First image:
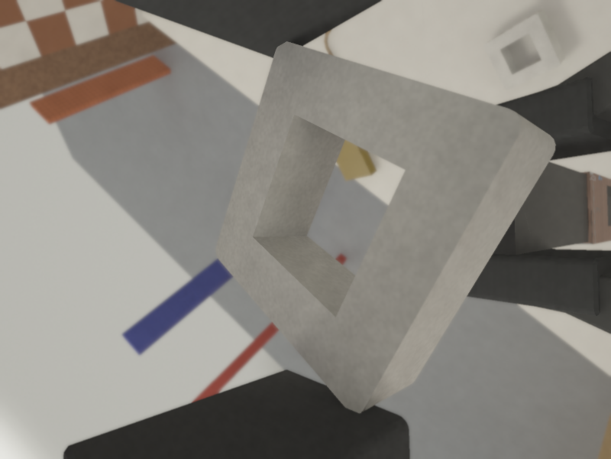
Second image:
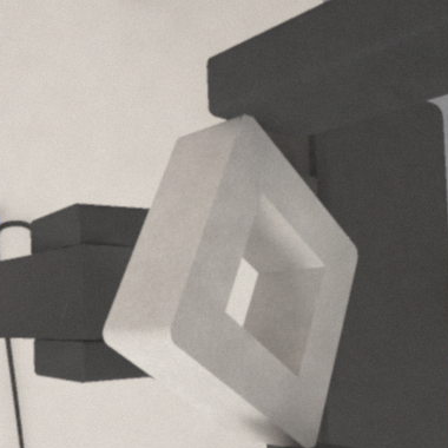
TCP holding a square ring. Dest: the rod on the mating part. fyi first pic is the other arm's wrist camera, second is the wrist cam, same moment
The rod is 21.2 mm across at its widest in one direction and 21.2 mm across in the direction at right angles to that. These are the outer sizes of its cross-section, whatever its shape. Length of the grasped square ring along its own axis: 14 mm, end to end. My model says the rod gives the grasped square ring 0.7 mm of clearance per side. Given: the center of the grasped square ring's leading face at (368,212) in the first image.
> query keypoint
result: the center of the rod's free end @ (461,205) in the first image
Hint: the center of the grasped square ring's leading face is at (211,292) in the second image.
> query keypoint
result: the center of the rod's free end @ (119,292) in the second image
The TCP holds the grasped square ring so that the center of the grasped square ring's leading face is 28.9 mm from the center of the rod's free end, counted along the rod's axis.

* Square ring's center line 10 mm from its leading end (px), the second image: (259,288)
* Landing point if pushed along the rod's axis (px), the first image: (447,214)

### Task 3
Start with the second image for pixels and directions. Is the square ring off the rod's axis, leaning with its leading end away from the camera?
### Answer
No

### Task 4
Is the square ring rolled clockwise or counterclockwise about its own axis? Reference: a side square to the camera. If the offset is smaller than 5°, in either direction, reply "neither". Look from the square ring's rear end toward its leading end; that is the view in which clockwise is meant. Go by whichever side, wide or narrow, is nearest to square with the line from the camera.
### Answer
Clockwise
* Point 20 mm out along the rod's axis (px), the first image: (412,202)
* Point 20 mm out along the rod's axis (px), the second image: (186,286)
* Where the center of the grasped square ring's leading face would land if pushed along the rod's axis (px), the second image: (109,299)
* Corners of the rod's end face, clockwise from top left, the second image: (82,244), (150,248), (153,336), (85,339)

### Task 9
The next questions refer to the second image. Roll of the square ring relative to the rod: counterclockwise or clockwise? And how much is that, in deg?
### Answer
Clockwise, 31°

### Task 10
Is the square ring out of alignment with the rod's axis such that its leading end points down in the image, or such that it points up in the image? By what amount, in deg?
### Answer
Down, 1°

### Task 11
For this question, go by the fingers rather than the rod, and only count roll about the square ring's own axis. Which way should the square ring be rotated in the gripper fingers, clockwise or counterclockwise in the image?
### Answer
Counterclockwise

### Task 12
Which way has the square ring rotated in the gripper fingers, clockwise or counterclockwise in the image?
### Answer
Clockwise

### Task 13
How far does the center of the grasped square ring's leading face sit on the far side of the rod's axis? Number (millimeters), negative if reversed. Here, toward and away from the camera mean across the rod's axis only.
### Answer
-3.4

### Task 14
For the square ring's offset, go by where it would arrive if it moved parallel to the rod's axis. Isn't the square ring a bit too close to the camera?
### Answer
Yes
